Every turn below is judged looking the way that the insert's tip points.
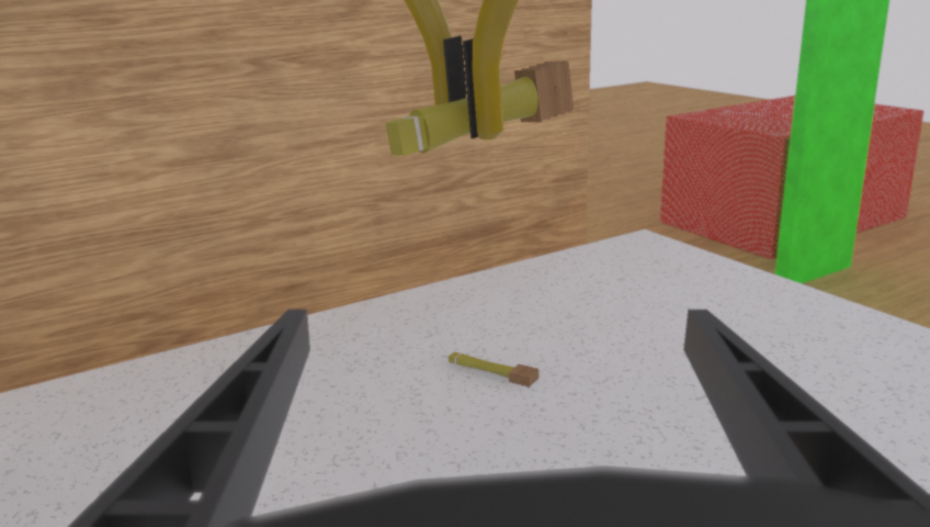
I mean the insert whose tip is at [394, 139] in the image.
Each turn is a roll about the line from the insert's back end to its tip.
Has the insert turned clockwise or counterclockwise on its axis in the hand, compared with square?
clockwise
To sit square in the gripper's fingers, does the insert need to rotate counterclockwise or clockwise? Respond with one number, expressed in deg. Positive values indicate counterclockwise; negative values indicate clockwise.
+6
